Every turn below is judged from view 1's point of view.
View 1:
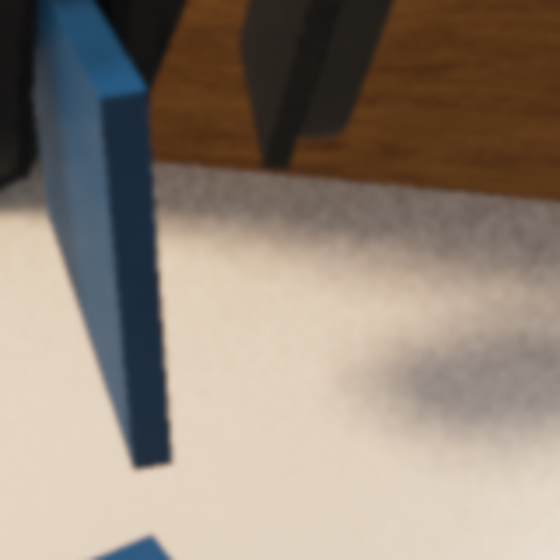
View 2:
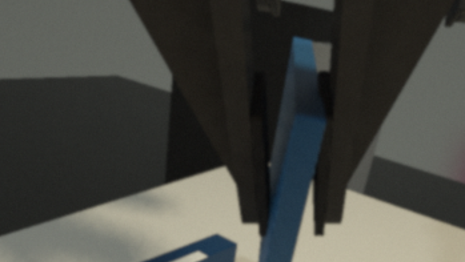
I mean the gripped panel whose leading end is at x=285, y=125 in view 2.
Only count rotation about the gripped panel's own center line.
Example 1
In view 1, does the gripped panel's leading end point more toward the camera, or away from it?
toward
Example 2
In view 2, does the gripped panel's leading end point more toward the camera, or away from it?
away
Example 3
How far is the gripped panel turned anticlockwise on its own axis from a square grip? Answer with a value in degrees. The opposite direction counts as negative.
11
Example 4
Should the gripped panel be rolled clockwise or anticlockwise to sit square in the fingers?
clockwise
